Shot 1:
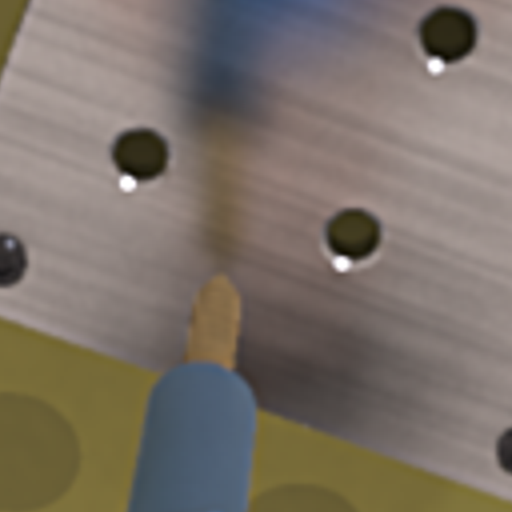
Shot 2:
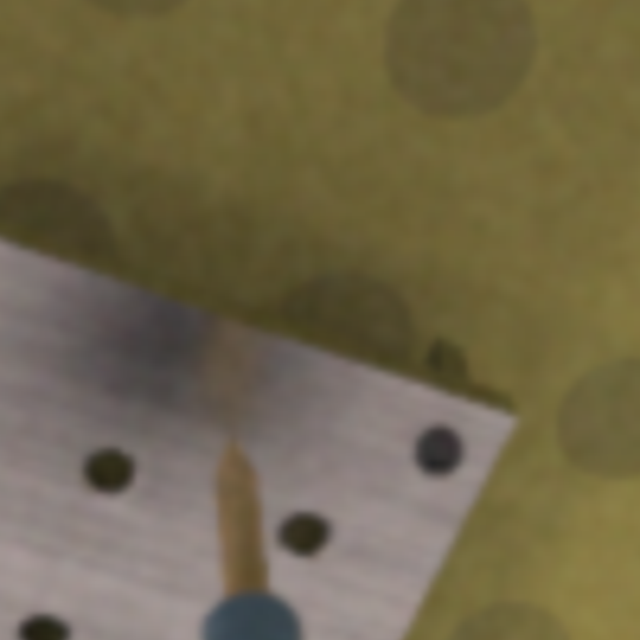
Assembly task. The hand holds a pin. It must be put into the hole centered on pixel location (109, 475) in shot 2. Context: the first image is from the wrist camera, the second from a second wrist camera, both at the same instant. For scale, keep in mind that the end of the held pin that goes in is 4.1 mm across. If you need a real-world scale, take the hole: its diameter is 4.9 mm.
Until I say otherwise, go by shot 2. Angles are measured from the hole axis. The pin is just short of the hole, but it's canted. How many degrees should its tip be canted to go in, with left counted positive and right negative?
-2°
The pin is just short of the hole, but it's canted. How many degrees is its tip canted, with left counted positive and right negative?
+2°
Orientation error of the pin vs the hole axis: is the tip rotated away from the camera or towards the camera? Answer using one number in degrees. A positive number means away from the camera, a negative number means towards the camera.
-4
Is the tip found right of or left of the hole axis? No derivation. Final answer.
Right
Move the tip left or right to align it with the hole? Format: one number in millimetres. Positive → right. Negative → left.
-11.5
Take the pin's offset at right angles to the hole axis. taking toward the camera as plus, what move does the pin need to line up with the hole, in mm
-3.9 mm
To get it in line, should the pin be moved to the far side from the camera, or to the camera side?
To the far side from the camera, 3.9 mm.
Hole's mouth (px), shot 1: (353, 238)
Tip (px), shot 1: (221, 276)
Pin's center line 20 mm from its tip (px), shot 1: (207, 370)
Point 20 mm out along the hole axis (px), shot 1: (357, 348)
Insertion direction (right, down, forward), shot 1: [0.03, -0.57, 0.82]
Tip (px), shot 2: (232, 439)
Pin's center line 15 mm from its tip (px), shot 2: (241, 539)
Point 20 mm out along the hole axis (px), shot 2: (107, 597)
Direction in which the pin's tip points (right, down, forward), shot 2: [-0.06, -0.73, 0.68]
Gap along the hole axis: 0.2 mm
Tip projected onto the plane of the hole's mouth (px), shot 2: (232, 438)
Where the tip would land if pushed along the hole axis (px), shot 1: (221, 275)
